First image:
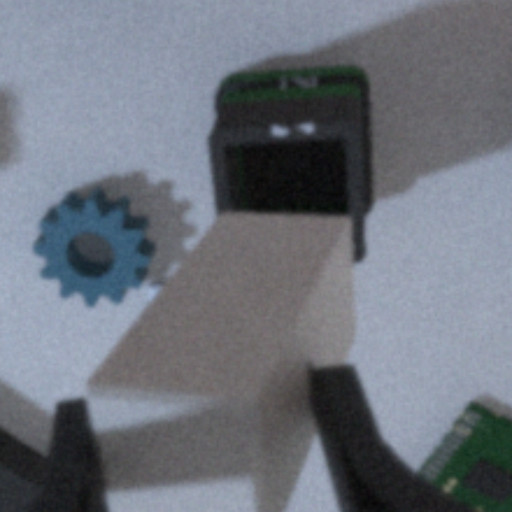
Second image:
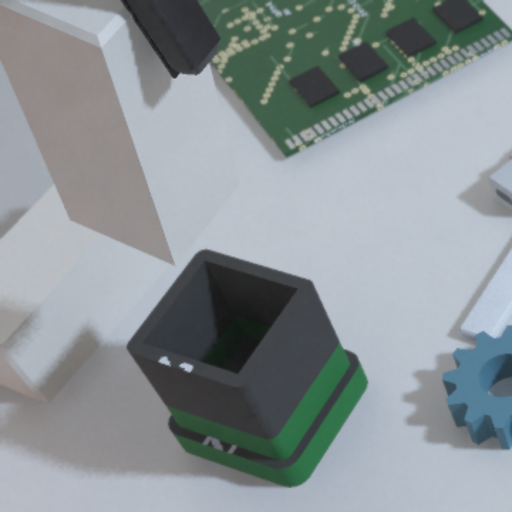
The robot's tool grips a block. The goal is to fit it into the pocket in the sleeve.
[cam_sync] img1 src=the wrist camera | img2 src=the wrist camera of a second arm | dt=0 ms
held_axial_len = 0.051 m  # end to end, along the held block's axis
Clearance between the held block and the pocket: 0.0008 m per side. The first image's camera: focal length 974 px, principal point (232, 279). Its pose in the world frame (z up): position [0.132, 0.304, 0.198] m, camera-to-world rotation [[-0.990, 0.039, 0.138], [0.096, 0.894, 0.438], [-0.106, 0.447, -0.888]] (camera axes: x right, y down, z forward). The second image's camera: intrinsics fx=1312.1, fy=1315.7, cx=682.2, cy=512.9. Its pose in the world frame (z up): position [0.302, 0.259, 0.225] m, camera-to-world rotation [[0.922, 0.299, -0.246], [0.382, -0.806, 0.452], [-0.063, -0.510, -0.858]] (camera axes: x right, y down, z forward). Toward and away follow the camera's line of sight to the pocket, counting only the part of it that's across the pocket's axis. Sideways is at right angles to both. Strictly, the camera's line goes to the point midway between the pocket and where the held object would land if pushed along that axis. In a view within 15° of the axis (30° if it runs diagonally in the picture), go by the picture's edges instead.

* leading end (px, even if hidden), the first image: (291, 271)
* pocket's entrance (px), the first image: (288, 198)
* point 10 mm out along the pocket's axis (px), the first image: (285, 220)
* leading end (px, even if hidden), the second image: (157, 205)
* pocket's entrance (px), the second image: (220, 315)
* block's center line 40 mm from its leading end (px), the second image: (98, 29)
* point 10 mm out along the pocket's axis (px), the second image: (201, 281)
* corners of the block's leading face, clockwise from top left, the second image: (140, 149), (232, 189), (174, 263), (79, 222)
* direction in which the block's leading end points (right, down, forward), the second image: [-0.13, 0.45, 0.89]
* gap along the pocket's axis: 28.0 mm
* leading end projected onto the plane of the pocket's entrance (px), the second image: (216, 308)
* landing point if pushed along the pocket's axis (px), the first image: (299, 204)
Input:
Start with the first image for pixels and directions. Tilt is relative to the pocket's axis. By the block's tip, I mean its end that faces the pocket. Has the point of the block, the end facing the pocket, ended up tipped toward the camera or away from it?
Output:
Toward the camera
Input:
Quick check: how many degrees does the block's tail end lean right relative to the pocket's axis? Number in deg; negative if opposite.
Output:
-12
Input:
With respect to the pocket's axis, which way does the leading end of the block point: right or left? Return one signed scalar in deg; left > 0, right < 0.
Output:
-12
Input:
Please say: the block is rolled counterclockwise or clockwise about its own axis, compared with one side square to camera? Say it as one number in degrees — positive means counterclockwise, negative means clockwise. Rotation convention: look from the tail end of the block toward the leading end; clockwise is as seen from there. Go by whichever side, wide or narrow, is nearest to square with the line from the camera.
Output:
30
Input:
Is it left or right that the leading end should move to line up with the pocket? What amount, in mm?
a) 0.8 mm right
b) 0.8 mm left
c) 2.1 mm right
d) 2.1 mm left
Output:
d
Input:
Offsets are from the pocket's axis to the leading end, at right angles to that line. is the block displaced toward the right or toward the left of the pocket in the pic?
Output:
toward the right
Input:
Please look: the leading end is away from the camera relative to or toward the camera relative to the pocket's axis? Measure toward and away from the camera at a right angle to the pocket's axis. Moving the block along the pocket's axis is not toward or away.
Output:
away
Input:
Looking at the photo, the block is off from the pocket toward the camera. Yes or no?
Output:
No
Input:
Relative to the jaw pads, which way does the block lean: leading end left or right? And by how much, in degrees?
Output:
right, 23°
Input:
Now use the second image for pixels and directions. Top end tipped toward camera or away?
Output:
toward
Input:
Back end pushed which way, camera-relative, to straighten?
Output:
Away from the camera.
